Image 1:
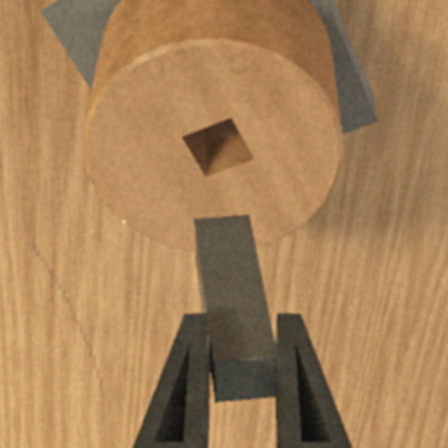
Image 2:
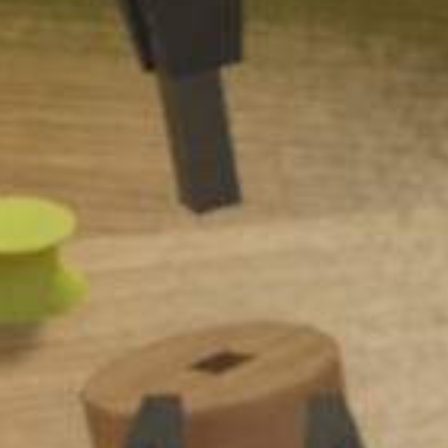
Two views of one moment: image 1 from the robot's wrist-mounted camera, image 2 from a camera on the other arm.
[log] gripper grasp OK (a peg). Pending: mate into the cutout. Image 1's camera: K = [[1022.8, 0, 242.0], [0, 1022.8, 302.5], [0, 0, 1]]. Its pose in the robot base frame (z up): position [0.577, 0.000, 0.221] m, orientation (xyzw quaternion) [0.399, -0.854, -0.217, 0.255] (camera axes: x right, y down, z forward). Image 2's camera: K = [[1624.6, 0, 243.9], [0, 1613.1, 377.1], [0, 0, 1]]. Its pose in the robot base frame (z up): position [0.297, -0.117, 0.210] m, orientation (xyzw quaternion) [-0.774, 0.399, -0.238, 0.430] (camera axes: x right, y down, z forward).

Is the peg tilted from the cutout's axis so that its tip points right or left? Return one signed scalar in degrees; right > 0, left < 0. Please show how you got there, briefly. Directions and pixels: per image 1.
Tip at (221, 236)
20 mm back along its center line: (238, 334)
If it were straight, that would be at (219, 333)
The difference has a component of 18.4 px right
At about 7.52 px/mm, that's 18.4 / 7.52 = 2.4 mm
Its tail end leans asin(2.4 / 20) = 7° that way, so its tip points left
=> -7
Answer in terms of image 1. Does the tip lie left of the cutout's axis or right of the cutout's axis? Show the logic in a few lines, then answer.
Tip at (221, 236), cutout at (218, 148)
Gap along the axis ≈ 27.2 mm
Pushed straight in, it lands at (224, 131)
Its miss has a component of 5.5 px right
Scale that way ≈ 5.98 px/mm
Offset = 5.5 / 5.98 = 0.9 mm
=> Right
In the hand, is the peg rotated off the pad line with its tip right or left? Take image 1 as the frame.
Left
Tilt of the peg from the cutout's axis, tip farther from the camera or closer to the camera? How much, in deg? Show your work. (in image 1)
Tip at (221, 236)
20 mm back along its center line: (238, 334)
If it were straight, that would be at (219, 333)
The difference has a component of 1.6 px farther from the camera
At about 5.28 px/mm, that's 1.6 / 5.28 = 0.3 mm
Its tail end leans asin(0.3 / 20) = 1° that way, so its tip points closer to the camera
=> Closer, 1 deg
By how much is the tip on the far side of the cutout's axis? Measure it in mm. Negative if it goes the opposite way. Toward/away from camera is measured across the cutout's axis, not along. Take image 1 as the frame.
-3.3
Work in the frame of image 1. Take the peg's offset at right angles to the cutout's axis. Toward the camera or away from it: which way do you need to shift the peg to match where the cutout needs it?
Away
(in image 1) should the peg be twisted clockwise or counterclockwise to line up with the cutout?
counterclockwise
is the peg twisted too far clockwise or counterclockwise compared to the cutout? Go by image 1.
clockwise
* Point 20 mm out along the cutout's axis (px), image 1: (216, 223)
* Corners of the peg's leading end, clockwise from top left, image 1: (193, 217), (249, 213), (249, 255), (195, 259)
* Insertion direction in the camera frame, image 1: [0.00, -0.69, 0.72]
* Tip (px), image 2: (211, 203)
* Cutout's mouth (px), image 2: (221, 362)
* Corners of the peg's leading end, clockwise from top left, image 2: (179, 203), (225, 190), (243, 203), (196, 217)
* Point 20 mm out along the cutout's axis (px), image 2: (198, 249)
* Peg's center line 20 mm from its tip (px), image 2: (190, 85)
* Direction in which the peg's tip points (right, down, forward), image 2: [0.16, 0.88, 0.44]
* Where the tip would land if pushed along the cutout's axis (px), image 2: (241, 358)
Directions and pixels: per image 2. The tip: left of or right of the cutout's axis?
Right
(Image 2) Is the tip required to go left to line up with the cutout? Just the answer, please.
Yes
